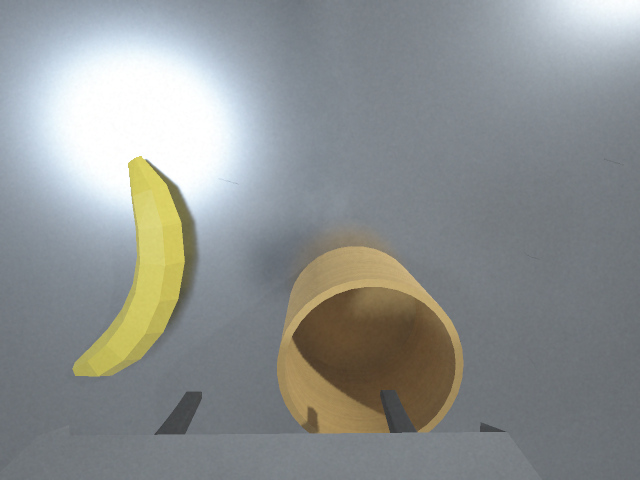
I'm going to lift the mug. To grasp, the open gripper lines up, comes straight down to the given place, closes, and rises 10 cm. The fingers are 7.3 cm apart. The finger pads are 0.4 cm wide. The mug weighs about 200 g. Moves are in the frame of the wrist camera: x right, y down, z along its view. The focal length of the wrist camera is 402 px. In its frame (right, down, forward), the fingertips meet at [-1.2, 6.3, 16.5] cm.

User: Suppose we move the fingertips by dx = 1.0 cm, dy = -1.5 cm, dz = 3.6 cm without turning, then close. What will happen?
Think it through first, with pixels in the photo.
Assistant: Open fingertips: [243, 338] and [389, 337]
Their height above the table: 5.3 cm
Way in: clear.
The fingers overlap it by 2.3 cm from their tips.
Width at the pads: 0.3 cm
Once gripped, the pads press on it about 5° from head-on.
Weight: about 200 g
Center of mass: [361, 339], 4.2 cm horizontally from the middle of where it's gripped
The pads can hold that.
Answer: It's held firmly, and lifts cleanly.
